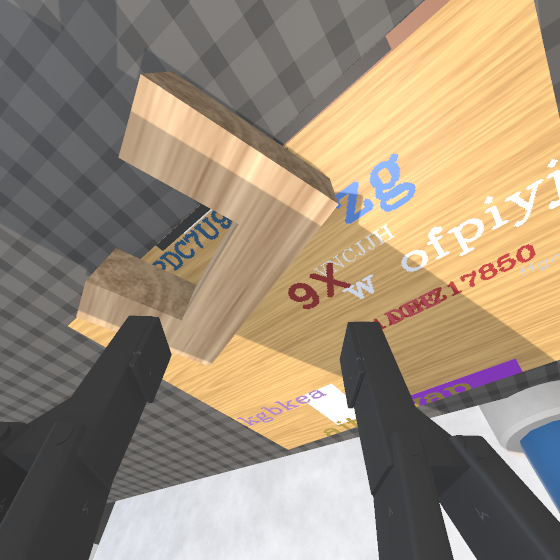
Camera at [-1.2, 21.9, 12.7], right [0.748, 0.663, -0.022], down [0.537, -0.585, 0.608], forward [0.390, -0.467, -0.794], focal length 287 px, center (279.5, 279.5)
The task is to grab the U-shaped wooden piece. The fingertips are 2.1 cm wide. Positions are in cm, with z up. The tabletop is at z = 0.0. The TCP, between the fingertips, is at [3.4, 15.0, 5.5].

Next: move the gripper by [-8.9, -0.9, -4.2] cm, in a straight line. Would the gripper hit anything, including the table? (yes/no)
yes

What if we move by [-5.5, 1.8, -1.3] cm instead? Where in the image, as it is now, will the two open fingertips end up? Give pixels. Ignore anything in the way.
[46, 191] and [262, 195]

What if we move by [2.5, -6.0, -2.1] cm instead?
[167, 381] and [284, 384]
